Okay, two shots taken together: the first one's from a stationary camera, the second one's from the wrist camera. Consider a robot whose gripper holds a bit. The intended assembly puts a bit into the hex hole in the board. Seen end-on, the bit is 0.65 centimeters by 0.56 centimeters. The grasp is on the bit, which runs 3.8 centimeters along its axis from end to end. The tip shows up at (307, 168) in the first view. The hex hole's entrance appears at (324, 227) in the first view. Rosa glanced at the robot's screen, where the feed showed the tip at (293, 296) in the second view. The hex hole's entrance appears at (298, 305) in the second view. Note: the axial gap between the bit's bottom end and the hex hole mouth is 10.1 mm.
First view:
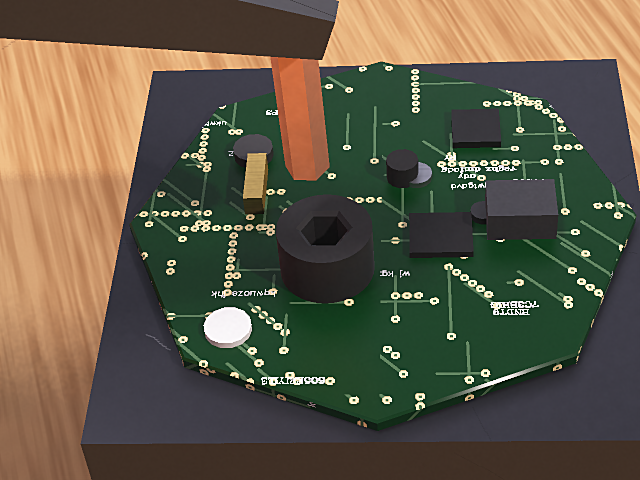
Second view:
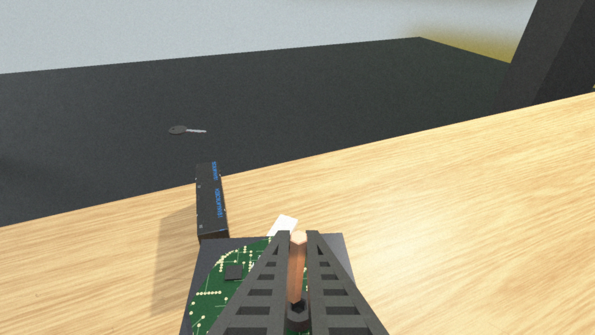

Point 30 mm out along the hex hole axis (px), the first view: (310, 70)
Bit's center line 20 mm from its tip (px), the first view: (294, 63)
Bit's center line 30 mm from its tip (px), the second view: (297, 250)
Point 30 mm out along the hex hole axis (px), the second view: (299, 262)
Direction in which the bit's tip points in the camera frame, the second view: [-0.05, 0.81, 0.59]
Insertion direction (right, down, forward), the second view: [-0.02, 0.82, 0.58]
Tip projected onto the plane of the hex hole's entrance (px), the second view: (293, 309)
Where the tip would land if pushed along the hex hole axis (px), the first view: (312, 217)
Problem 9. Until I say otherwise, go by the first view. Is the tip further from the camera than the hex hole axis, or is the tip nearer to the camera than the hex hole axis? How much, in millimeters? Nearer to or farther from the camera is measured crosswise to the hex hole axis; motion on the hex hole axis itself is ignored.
Further, 2.5 mm
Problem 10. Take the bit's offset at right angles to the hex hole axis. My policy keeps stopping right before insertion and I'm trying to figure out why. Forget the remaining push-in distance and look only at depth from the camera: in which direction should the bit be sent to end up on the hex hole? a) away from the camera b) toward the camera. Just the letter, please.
b
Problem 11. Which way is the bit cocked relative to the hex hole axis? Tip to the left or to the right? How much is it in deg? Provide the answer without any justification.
Right, 1.1°
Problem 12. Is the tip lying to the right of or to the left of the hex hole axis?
Left
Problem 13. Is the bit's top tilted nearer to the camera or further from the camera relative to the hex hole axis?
Nearer
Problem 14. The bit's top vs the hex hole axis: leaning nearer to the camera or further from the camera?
Nearer
